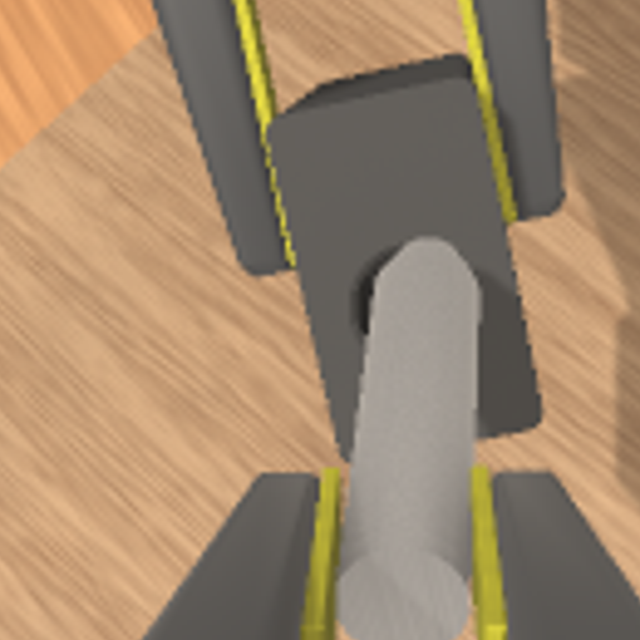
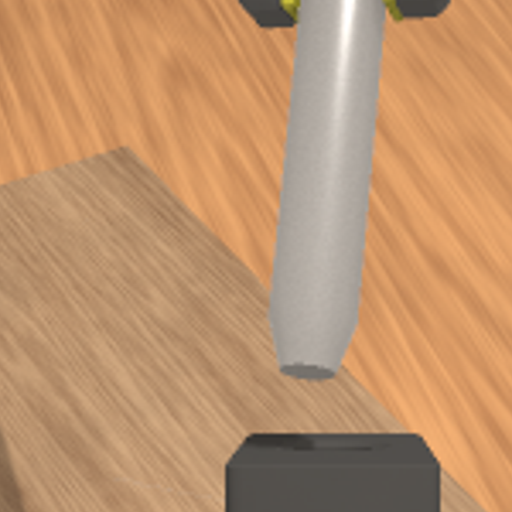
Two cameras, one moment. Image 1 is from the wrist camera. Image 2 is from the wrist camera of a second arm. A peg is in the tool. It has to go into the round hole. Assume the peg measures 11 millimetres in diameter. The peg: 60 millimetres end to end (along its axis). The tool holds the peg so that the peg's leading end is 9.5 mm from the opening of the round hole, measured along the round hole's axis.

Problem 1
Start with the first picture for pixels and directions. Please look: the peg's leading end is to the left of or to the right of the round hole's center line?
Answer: right

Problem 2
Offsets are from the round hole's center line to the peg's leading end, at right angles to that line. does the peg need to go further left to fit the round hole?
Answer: yes

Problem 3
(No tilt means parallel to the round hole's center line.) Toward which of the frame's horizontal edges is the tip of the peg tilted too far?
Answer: Toward the top edge

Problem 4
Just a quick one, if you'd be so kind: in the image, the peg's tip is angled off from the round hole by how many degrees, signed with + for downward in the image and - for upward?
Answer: -19°

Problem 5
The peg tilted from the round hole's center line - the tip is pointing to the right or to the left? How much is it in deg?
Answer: right, 1°

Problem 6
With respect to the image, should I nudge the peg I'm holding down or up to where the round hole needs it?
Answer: down

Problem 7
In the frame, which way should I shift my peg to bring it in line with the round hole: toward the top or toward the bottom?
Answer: bottom
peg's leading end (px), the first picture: (428, 266)
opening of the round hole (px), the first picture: (413, 308)
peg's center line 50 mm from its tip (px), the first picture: (407, 533)
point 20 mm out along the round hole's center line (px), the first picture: (409, 340)
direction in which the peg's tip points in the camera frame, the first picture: [0.04, -0.52, 0.85]
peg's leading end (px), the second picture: (307, 372)
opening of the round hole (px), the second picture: (333, 445)
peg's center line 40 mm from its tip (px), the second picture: (337, 67)
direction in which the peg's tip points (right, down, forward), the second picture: [-0.09, 0.98, -0.16]
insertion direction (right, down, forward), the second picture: [0.00, 0.99, 0.15]
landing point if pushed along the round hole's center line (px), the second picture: (308, 449)
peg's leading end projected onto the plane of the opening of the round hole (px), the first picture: (430, 254)

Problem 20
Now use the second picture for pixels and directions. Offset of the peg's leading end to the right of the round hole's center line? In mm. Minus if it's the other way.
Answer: -3.2
